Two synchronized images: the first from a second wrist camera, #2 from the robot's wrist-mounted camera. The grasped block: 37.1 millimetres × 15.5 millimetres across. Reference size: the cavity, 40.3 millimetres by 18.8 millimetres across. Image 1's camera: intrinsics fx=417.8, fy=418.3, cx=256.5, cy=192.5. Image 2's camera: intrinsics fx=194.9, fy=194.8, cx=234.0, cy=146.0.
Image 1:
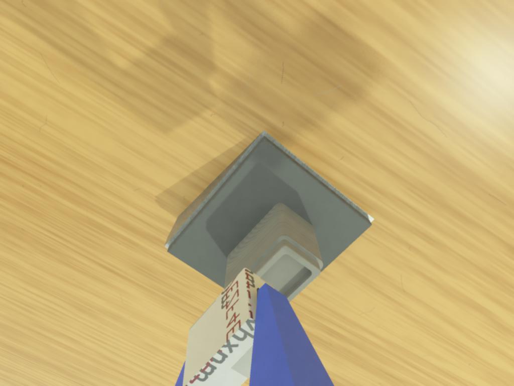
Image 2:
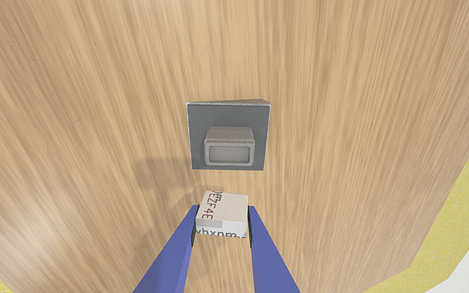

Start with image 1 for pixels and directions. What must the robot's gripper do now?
Swing the grasped block's rear end 4° left and 5° away from the camera, pivoting on its leading end. Move the grasped block 18.9 mm right and 17.4 mm away from the camera. Then slide it straight in.
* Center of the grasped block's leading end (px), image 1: (230, 308)
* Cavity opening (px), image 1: (272, 288)
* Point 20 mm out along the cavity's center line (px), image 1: (274, 316)
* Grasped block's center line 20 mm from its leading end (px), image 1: (232, 342)
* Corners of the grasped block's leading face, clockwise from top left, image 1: (244, 266), (274, 287), (217, 347), (188, 329)
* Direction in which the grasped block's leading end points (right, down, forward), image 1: [-0.08, -0.35, 0.93]
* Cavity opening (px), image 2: (229, 154)
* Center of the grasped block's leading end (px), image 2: (226, 199)
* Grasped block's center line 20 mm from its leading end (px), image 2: (223, 216)
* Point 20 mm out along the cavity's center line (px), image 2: (229, 165)
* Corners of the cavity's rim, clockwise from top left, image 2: (208, 145), (250, 146), (249, 163), (209, 162)
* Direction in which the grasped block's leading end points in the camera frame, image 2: [0.10, -0.42, 0.90]
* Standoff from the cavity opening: 35.0 mm
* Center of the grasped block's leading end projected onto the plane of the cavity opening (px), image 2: (227, 176)
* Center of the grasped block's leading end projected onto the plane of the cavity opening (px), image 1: (234, 259)
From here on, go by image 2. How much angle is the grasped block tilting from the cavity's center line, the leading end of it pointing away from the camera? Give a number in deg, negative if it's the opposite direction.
0
